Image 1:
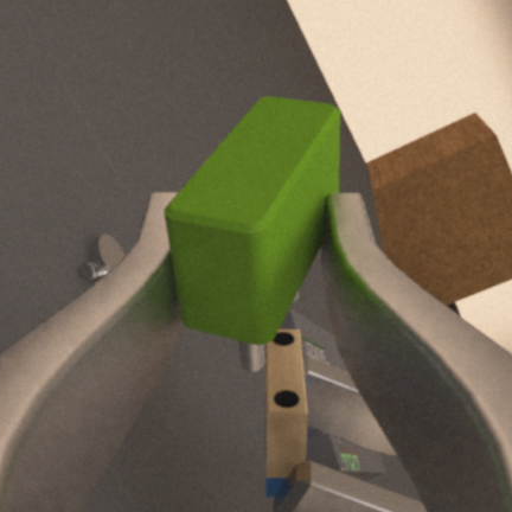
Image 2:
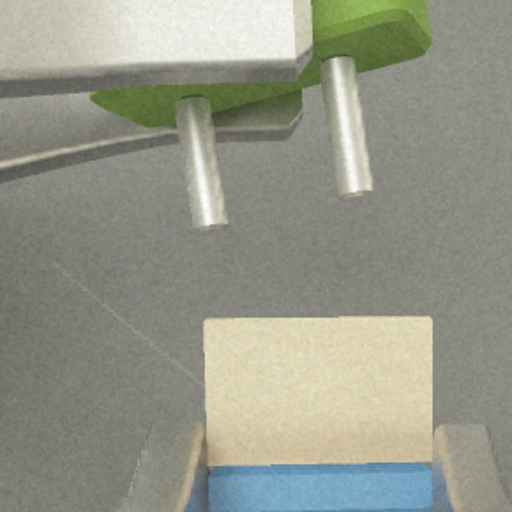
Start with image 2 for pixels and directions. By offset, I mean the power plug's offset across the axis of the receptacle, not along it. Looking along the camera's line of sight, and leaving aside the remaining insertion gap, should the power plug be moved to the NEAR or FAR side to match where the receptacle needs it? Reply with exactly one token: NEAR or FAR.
NEAR

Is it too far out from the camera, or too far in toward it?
Too far out from the camera, 3 mm.

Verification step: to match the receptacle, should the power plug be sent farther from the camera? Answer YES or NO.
NO

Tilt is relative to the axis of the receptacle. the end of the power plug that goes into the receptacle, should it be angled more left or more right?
left

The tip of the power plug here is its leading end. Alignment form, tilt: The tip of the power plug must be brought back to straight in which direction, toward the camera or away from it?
The tip must be brought back 3° away from the camera.

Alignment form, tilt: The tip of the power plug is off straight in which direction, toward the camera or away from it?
The tip is off straight by 3° toward the camera.

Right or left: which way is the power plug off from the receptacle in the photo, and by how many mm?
Left, 4 mm

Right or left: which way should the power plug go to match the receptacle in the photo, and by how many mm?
Right, 4 mm
